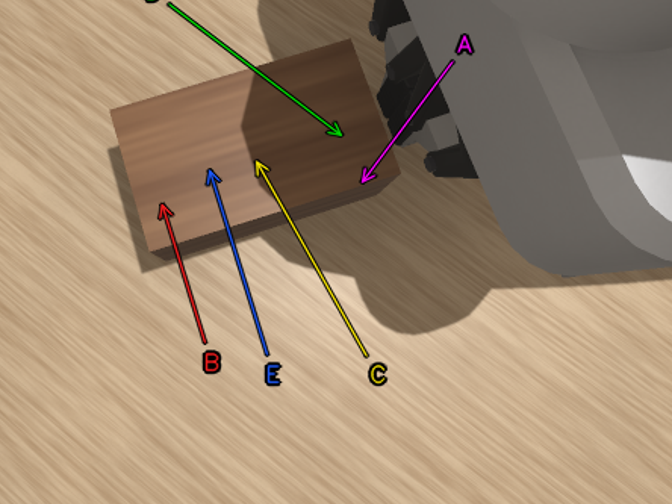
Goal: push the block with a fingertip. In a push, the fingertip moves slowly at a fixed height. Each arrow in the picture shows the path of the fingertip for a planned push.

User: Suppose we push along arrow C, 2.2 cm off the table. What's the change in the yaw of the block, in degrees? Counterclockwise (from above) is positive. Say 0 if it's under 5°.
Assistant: 0
